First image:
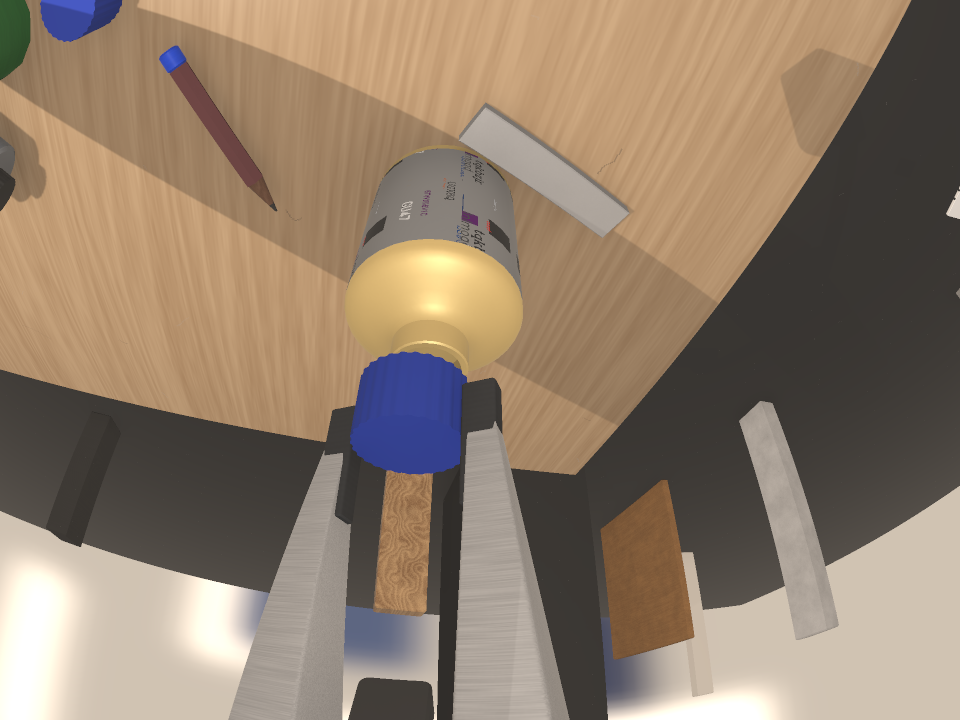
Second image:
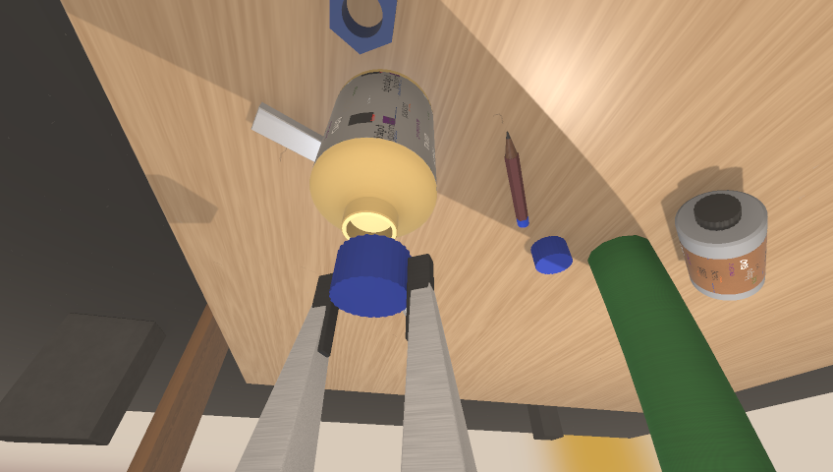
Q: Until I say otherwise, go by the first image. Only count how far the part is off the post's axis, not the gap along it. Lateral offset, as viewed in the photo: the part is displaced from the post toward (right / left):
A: Left
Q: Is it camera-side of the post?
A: Yes.
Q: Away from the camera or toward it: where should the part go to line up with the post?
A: Away from it
